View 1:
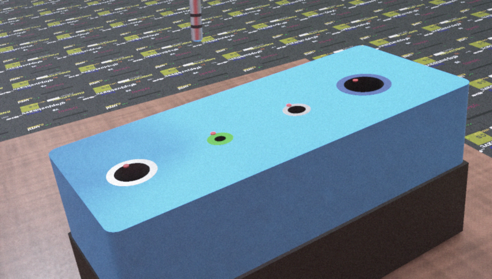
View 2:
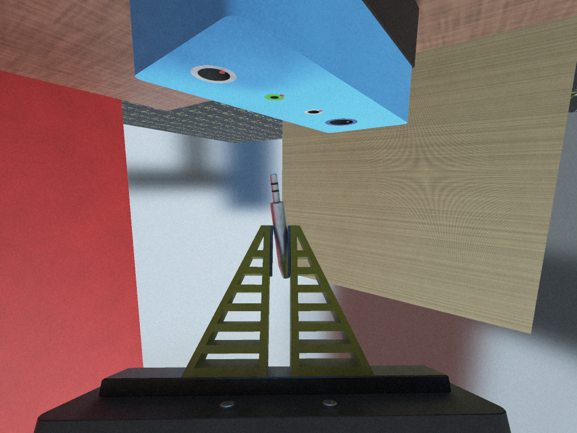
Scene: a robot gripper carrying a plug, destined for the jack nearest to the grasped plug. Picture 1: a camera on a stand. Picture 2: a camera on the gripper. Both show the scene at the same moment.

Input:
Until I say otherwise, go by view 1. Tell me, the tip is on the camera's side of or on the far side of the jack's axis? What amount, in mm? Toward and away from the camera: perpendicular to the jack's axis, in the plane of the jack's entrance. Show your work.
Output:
View 1: tip at [197, 40], jack at [220, 138]
View 2: tip at [273, 173], jack at [274, 97]
Let g be the gap along the axis, d the offset away from view 1's camera, and s the offset to the right in view 1
s ≈ -3.1 mm
In view 1 it looks 31.6 mm out along the axis: 0.89 g + 0.46 d = 31.6
In view 2 it looks -0.4 mm across the axis (right is positive): 0.96 d + 0.29 s = -0.4
Solving: g = 35.2 mm, d = 0.5 mm
So: far side, 0.5 mm
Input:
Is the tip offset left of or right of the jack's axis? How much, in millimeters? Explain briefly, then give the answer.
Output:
Tip at [197, 40], jack at [220, 138]
Gap along the axis ≈ 35.4 mm
Pushed straight in, it lands at [211, 139]
Its miss has a component of 8.9 px left
Scale that way ≈ 2.92 px/mm
Offset = 8.9 / 2.92 = 3.0 mm
So: left, 3.0 mm
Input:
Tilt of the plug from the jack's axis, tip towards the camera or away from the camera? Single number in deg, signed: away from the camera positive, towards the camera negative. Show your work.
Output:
Tip at [197, 40]
10 mm back along its center line: [195, 8]
If it were straight, that would be at [192, 9]
The difference has a component of 1.0 px away from the camera
At about 0.87 px/mm, that's 1.0 / 0.87 = 1.1 mm
Its back end leans asin(1.1 / 10) = 6° that way, so its tip points towards the camera
So: -6
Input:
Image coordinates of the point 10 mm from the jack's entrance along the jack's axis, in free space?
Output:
[216, 112]
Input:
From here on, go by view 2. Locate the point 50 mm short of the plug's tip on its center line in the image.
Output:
[285, 270]
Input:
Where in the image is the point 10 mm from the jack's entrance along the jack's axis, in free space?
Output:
[274, 119]
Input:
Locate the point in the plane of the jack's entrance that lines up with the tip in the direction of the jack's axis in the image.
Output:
[273, 95]
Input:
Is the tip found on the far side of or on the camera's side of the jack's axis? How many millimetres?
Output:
camera's side, 3.1 mm
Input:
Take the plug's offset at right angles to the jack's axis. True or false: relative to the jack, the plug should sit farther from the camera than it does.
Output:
True
